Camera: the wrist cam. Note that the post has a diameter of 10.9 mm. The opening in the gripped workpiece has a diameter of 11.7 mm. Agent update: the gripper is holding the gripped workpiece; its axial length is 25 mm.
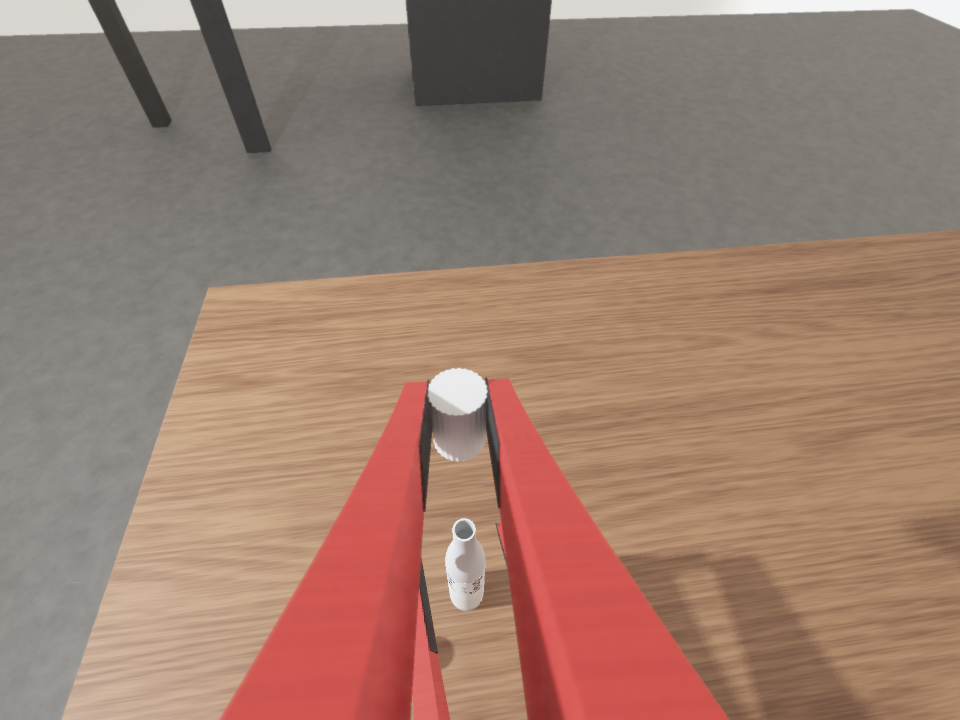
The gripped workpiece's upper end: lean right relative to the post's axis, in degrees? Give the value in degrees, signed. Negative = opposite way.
0
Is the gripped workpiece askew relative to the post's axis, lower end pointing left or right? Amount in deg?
0°
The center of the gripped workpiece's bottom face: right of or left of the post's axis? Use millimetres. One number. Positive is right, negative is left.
0
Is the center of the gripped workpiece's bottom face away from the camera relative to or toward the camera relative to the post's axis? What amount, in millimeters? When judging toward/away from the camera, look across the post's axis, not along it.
toward, 2 mm
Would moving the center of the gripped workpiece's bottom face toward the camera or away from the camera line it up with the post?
away
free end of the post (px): x=464, y=529
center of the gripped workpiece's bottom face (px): x=459, y=438
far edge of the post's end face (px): x=463, y=518
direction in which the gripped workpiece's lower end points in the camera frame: [0.00, 0.66, 0.75]
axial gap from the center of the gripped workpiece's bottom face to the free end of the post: 86 mm
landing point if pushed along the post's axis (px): x=464, y=533
